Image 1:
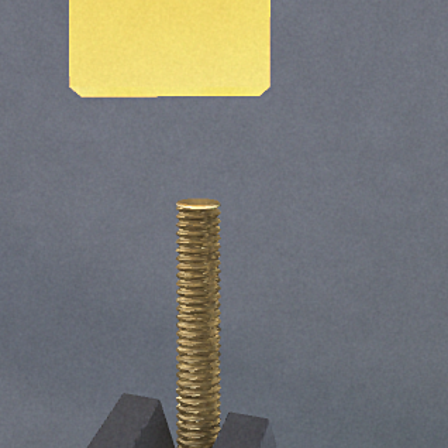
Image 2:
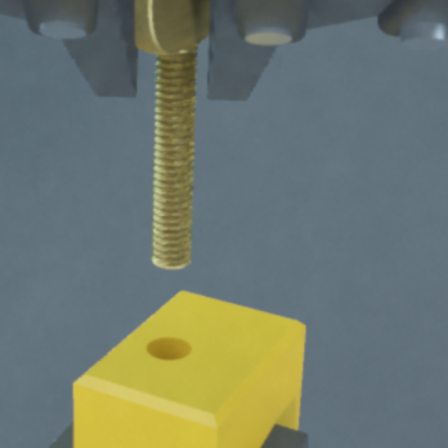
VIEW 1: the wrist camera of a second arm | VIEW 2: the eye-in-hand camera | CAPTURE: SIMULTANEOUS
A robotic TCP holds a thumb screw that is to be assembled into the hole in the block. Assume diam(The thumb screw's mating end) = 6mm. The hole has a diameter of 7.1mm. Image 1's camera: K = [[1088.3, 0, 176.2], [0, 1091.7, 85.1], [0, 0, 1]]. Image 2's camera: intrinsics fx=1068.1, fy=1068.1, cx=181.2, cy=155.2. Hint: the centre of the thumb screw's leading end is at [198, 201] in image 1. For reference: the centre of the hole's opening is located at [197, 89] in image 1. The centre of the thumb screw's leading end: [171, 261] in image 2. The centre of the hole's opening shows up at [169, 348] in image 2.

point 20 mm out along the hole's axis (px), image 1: [197, 243]
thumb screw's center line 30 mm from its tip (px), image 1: [198, 427]
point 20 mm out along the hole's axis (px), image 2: [172, 229]
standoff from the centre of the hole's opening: 15 mm
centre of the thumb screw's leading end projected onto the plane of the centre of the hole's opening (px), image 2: [168, 347]
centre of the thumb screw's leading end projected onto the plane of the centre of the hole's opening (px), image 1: [198, 89]
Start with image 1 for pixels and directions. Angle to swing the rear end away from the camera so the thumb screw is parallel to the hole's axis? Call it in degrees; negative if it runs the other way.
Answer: 0
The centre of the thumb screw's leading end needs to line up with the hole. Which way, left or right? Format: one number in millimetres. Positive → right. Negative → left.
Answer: 0
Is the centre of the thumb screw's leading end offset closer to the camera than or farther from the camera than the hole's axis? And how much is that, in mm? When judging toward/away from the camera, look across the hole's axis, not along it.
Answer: 0 mm
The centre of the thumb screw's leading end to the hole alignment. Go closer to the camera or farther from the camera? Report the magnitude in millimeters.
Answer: 0 mm
